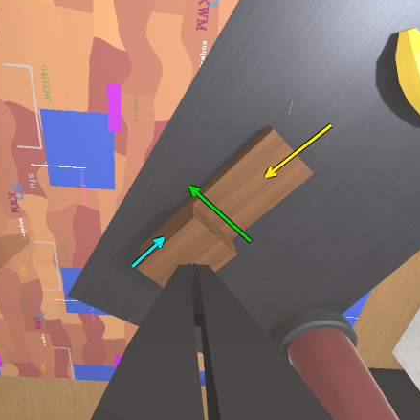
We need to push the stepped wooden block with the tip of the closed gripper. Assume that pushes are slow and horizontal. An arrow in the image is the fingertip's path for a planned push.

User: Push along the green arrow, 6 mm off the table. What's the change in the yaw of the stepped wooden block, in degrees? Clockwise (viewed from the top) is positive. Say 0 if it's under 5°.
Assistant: -51
